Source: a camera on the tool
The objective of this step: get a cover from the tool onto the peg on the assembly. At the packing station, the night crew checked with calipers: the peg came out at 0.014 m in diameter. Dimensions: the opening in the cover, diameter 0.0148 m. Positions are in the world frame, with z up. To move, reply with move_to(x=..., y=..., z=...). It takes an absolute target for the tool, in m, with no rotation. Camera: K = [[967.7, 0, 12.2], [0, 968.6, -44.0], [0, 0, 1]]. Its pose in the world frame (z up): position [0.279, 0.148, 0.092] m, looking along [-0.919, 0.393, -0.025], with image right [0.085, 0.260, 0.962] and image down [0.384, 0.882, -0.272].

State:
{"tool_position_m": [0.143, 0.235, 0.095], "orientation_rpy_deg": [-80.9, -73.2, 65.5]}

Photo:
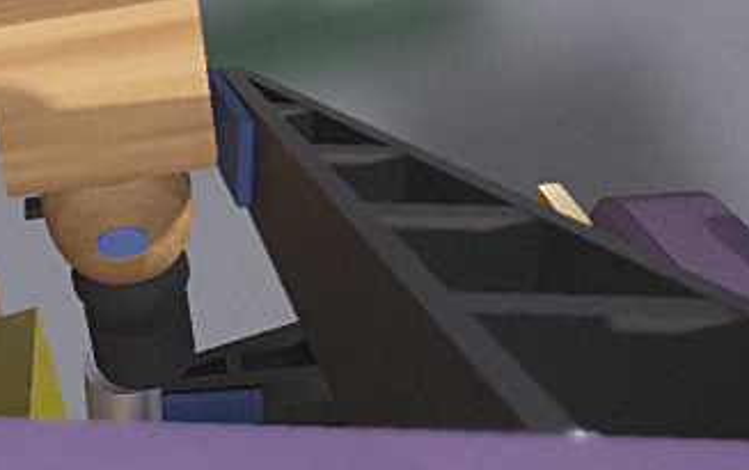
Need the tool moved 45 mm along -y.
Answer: move_to(x=0.143, y=0.190, z=0.095)
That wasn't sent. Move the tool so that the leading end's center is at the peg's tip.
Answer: move_to(x=0.141, y=0.239, z=0.090)
